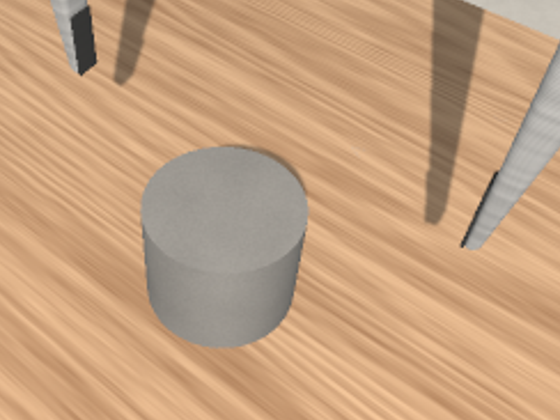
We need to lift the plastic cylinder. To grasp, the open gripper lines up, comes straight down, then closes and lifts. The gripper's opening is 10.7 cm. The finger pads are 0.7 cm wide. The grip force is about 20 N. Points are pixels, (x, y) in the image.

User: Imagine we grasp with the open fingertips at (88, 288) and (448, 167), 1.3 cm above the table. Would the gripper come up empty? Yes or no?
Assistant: No
